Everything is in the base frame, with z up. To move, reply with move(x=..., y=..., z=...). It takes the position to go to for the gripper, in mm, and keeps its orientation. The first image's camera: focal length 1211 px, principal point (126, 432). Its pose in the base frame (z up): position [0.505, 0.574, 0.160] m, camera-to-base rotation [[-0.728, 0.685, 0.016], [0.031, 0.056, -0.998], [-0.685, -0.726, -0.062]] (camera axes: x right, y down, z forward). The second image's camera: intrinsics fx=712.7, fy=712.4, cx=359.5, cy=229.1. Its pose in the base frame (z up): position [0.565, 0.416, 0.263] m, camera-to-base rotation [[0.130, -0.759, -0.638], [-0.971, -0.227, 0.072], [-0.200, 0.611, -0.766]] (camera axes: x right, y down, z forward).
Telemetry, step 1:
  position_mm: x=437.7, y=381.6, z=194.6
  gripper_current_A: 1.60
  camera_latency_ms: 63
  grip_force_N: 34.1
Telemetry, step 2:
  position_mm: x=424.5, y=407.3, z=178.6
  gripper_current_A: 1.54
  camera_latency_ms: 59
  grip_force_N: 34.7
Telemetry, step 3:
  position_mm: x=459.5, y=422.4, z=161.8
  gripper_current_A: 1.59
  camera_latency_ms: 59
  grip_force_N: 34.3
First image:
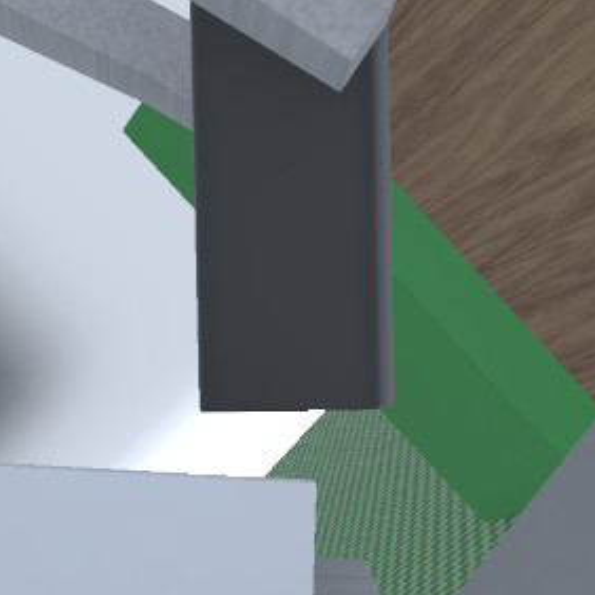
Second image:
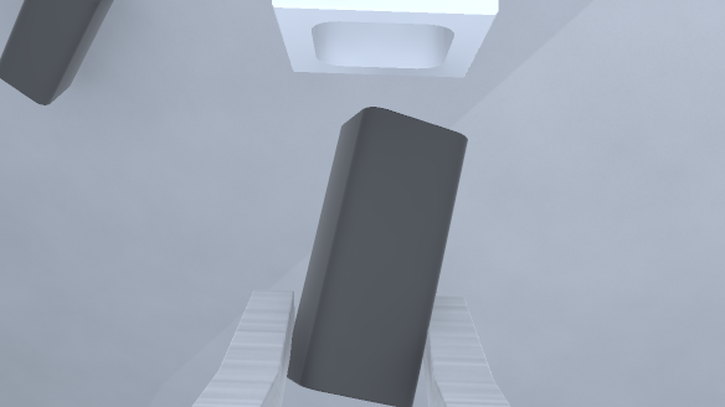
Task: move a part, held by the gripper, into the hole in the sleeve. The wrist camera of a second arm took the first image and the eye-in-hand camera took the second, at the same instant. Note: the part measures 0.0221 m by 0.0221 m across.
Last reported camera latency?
59 ms

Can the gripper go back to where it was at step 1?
move(x=437.7, y=381.6, z=194.6)
